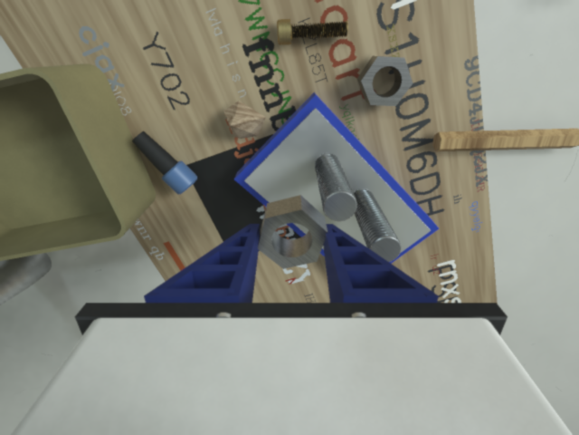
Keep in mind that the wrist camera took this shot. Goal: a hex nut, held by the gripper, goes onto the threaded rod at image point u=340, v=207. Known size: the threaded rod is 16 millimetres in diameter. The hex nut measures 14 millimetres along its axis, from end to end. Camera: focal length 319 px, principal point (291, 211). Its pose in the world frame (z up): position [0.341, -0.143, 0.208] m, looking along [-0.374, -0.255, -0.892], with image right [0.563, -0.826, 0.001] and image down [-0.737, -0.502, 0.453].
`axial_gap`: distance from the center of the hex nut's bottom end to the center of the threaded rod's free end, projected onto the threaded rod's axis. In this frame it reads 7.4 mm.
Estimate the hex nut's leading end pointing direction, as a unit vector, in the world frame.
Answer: [0.01, 0.01, -1.00]
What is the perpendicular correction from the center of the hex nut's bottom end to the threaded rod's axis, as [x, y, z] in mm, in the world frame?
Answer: [16.3, -15.7, 0.0]
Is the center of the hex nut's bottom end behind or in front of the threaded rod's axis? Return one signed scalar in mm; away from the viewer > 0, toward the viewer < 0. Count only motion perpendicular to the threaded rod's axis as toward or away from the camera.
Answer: 0.8
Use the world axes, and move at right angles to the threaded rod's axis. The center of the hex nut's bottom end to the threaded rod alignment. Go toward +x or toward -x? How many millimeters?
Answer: +x, 16.3 mm
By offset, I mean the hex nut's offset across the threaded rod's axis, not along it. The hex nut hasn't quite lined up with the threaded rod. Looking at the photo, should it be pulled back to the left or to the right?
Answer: It should be pulled back to the right.
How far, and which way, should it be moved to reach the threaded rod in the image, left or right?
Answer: 22.6 mm right
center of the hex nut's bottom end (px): (291, 223)
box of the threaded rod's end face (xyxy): [324, 192, 356, 220]
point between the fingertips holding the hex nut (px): (291, 230)
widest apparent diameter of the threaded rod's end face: 32 px
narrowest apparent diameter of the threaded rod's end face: 28 px
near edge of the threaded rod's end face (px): (338, 192)
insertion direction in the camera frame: [0.00, -0.45, 0.89]
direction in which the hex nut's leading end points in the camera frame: [0.00, -0.47, 0.88]
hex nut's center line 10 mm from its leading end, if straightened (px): (291, 235)
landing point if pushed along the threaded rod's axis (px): (291, 216)
